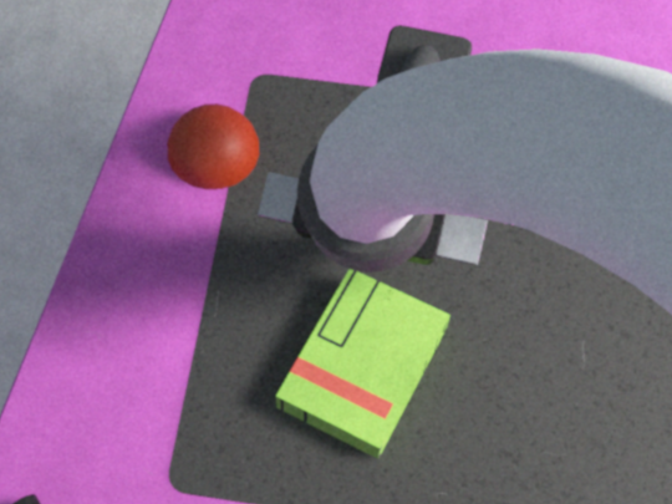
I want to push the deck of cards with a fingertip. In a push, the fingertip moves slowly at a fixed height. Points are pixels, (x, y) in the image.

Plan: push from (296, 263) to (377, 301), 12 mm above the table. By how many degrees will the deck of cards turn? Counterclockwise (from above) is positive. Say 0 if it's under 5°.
-28
